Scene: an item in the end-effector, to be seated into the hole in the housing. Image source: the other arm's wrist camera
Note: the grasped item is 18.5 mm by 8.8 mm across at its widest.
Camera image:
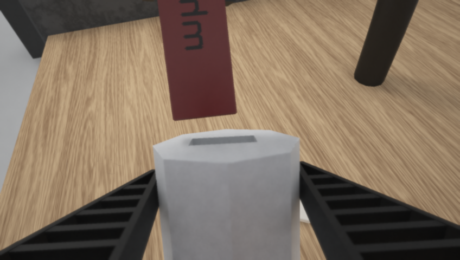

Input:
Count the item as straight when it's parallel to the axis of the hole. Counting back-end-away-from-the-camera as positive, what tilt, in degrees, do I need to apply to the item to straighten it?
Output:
-6 degrees

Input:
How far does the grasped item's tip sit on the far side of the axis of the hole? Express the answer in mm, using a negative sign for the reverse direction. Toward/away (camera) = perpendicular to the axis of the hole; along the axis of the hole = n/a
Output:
3.1

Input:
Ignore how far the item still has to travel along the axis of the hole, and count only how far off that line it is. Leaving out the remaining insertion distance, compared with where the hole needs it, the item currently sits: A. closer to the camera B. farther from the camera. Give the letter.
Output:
B

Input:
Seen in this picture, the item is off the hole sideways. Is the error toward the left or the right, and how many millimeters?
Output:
Toward the left, 4.8 mm

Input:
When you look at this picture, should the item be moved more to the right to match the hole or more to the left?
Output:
right

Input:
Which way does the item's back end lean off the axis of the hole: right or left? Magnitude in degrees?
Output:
Left, 3 degrees

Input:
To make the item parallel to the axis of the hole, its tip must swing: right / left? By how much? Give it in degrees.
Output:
Left, 3 degrees

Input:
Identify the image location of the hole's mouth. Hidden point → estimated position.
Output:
[223, 140]

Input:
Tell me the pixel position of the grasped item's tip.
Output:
[205, 117]

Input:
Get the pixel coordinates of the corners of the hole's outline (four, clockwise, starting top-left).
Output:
[192, 138], [253, 135], [257, 141], [188, 145]

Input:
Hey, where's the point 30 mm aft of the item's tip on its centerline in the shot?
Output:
[193, 15]

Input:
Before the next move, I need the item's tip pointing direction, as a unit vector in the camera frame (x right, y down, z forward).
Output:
[0.11, 0.99, 0.08]

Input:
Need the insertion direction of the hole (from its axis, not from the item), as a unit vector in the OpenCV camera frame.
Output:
[0.05, 0.98, 0.18]

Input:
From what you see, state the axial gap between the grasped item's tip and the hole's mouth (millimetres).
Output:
6.8 mm

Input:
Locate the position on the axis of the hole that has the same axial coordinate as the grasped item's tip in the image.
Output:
[221, 117]
